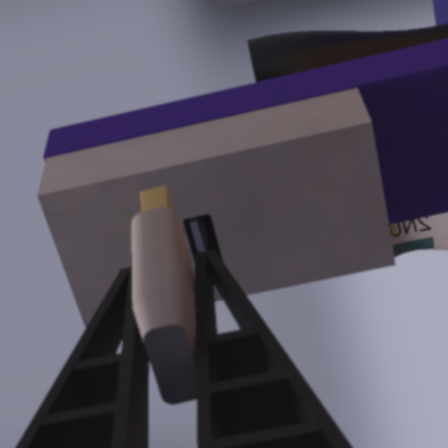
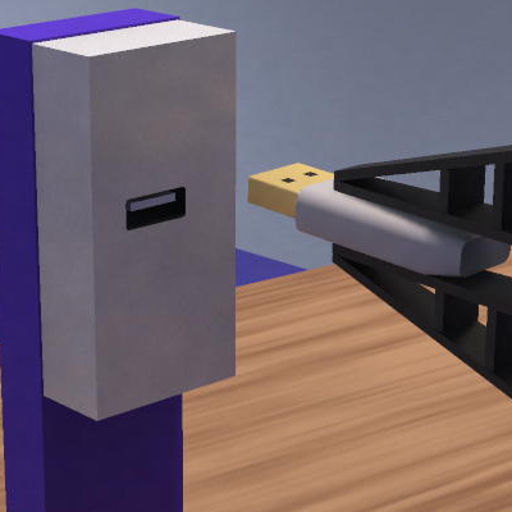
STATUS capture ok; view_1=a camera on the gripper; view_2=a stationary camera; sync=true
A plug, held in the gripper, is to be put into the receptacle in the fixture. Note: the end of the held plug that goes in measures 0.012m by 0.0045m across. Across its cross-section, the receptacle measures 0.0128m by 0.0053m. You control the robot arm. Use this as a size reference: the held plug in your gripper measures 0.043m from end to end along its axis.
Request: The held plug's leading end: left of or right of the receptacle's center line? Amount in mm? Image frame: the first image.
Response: left, 7 mm

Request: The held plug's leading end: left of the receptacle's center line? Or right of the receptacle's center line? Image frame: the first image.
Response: left
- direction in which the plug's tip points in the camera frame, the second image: [-0.68, -0.28, 0.68]

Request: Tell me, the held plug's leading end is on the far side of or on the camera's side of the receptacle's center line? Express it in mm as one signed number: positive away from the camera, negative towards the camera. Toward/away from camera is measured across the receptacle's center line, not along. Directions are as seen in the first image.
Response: -13

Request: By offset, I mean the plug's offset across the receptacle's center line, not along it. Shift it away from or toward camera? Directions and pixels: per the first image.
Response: Away
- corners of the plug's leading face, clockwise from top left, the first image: (140, 190), (166, 184), (183, 245), (158, 251)
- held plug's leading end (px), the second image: (272, 182)
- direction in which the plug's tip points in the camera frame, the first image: [-0.04, -0.41, 0.91]
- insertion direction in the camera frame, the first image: [0.00, -0.48, 0.88]
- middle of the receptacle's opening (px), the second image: (156, 208)
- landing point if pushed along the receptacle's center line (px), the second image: (222, 167)
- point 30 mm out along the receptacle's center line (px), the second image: (283, 249)
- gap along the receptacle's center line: 12 mm
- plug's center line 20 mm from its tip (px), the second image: (367, 213)

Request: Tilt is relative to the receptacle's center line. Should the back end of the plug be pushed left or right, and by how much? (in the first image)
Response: Left, 2.6°

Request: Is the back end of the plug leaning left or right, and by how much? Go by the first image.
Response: Right, 2.6°
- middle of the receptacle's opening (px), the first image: (204, 244)
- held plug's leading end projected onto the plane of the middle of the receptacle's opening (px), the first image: (162, 183)
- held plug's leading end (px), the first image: (162, 218)
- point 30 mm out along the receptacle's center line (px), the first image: (209, 345)

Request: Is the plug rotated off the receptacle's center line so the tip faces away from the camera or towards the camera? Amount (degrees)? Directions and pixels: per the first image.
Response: away, 4.3°

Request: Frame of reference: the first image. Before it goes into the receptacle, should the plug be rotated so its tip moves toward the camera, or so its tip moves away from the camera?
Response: It should be rotated so its tip moves toward the camera.
